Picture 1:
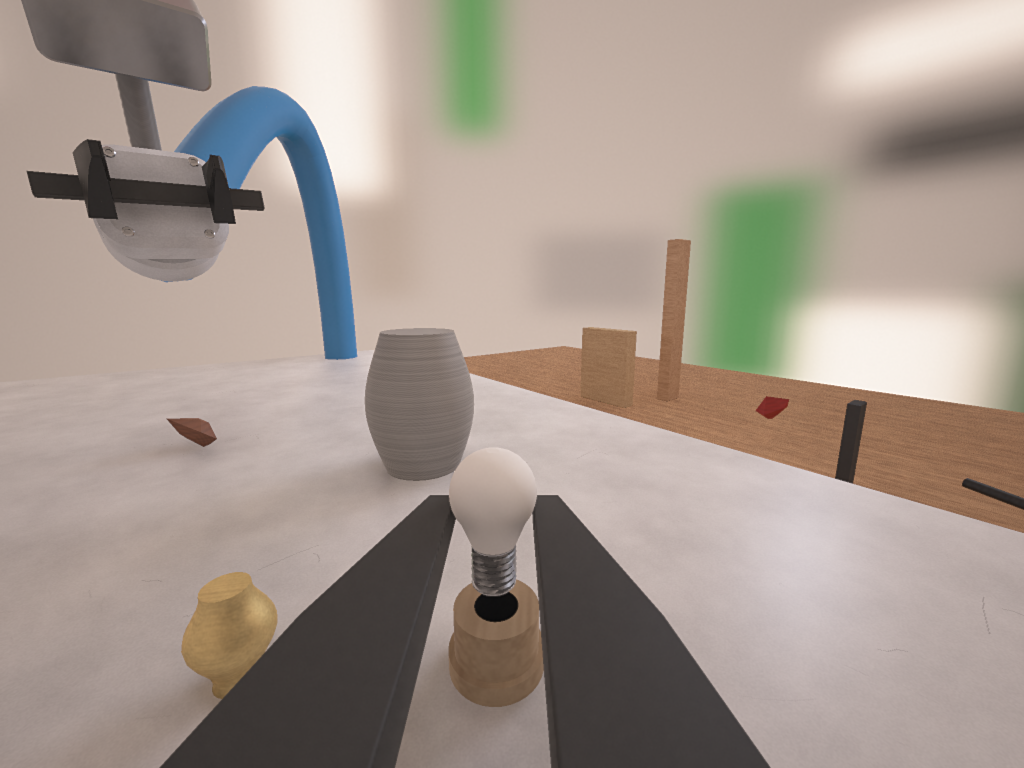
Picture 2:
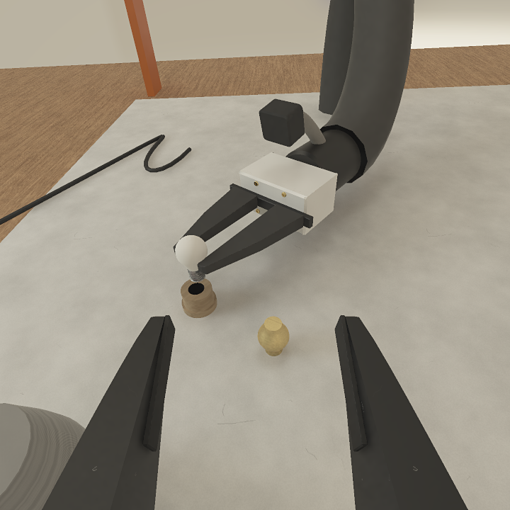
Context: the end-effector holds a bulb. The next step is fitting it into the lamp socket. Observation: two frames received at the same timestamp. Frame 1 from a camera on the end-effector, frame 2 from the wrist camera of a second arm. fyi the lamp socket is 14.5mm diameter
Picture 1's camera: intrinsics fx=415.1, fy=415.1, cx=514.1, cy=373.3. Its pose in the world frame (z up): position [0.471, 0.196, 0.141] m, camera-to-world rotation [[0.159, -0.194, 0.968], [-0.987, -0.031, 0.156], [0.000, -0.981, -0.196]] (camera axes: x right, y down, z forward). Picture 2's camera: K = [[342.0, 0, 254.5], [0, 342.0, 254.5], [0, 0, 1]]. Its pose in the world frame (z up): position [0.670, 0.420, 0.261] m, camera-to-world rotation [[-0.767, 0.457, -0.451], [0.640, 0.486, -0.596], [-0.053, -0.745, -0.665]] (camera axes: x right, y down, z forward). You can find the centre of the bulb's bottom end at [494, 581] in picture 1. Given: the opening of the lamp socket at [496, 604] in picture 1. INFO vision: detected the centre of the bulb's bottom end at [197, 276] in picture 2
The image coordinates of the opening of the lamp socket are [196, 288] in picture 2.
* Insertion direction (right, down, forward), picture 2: [0.05, 0.75, 0.66]
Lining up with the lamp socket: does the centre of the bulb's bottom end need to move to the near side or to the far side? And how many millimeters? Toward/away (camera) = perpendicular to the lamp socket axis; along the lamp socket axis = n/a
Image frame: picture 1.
Far side, 4.0 mm
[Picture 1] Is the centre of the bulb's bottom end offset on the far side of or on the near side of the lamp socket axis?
Near side
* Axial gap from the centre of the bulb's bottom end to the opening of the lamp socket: 11.8 mm
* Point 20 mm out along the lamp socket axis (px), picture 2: [192, 272]
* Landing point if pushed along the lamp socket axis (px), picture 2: [199, 286]
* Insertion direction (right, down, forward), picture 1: [0.00, 0.98, 0.20]
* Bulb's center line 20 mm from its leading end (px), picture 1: [493, 522]
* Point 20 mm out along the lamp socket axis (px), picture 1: [495, 549]
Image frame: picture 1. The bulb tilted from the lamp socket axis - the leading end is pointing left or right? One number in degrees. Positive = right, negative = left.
0
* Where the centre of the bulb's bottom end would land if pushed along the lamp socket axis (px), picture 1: [494, 614]
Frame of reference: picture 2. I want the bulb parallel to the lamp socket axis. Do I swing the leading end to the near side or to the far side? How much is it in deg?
0°
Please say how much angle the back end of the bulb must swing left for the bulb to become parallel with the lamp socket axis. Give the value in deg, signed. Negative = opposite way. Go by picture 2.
0
